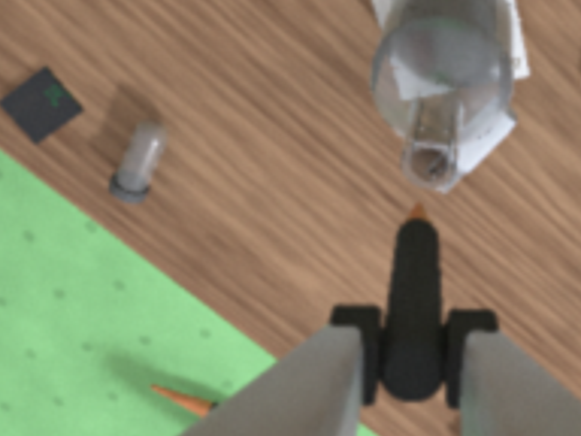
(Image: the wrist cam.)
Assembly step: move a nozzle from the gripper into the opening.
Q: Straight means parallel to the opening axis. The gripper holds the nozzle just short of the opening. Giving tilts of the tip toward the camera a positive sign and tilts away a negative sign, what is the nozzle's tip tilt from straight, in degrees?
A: -21°
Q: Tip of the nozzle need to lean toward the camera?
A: Yes
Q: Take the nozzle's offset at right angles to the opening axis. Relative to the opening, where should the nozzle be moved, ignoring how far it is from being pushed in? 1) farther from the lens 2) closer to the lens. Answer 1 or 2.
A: 2
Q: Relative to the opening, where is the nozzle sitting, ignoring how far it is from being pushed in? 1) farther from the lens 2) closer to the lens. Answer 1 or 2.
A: 1
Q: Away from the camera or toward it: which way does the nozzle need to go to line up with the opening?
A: toward
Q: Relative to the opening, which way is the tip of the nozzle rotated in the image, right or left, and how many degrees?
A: Left, 2 degrees
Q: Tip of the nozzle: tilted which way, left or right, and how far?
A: 2° to the left
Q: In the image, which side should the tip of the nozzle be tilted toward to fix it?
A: Right
